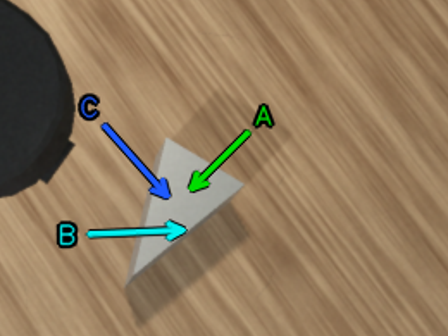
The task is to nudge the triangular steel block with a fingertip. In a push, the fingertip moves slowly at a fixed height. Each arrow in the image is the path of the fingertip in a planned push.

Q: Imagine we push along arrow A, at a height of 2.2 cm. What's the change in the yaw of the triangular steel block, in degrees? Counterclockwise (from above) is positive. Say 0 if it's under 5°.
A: 0
